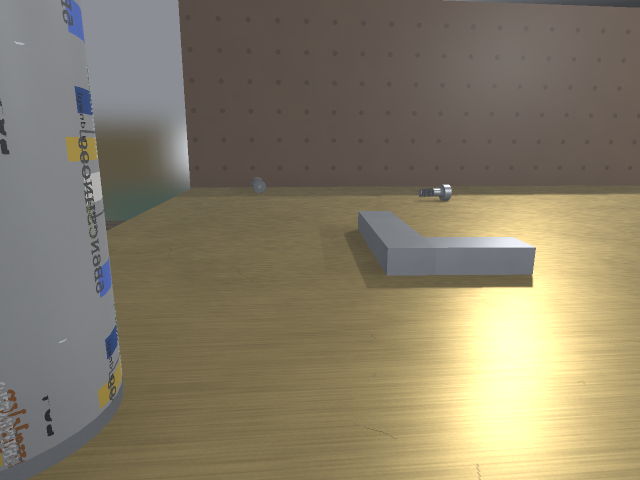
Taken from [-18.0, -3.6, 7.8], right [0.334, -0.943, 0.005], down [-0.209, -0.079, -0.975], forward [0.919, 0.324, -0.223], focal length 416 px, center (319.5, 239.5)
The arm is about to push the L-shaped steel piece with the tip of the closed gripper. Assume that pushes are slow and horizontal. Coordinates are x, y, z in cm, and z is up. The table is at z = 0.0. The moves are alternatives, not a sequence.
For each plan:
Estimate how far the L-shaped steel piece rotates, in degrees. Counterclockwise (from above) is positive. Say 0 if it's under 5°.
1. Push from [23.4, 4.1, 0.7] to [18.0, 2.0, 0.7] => 0
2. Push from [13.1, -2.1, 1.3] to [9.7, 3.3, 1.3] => -22
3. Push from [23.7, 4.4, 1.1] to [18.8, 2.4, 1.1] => 0
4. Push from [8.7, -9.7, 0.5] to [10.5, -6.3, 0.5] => 0
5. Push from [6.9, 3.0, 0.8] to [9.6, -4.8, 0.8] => 42
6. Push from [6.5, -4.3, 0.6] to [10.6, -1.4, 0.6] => 0
